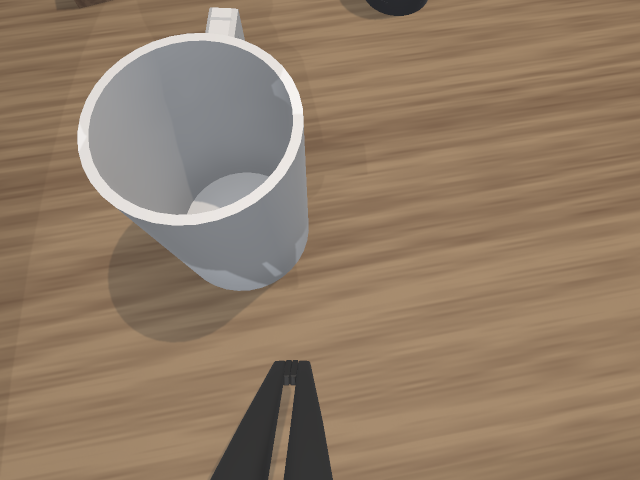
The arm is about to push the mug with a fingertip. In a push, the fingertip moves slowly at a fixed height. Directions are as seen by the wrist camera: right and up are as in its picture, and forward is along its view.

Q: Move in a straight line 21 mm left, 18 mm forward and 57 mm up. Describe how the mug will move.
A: It slides along with almost no turn.

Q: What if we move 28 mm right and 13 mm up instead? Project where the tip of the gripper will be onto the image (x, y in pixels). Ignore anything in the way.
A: [357, 333]

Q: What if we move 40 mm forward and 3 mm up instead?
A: [297, 335]

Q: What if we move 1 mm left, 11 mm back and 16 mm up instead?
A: [288, 333]
